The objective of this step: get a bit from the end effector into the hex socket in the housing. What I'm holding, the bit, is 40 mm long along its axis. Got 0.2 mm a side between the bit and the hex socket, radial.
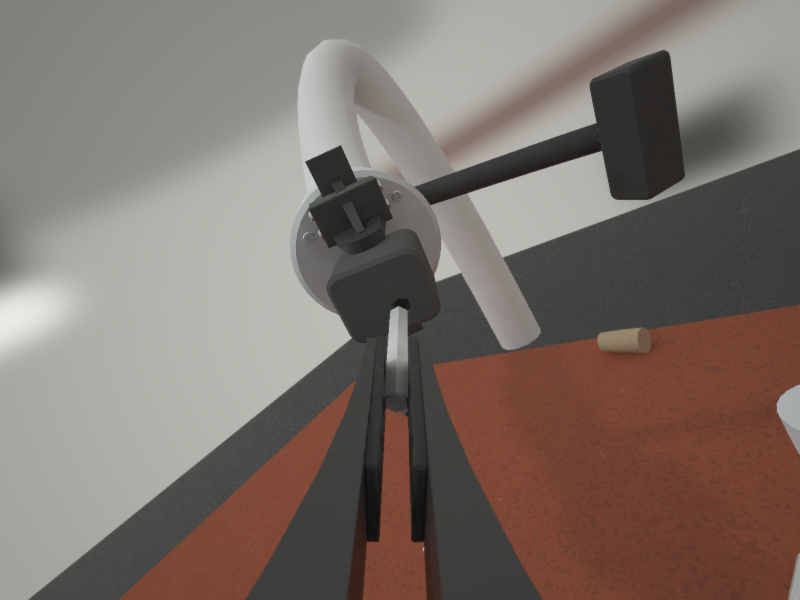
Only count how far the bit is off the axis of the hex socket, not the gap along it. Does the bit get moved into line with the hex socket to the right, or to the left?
right
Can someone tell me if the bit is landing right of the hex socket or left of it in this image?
It's landing left of it.
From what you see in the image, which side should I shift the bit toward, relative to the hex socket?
The right
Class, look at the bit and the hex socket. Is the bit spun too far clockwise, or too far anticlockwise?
clockwise
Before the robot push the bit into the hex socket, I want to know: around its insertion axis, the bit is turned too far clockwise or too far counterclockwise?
Too far clockwise
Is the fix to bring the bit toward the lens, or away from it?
Away from the lens, 2 mm.
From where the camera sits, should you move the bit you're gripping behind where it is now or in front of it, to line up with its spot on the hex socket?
Behind
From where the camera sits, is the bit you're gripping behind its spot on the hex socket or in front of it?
In front
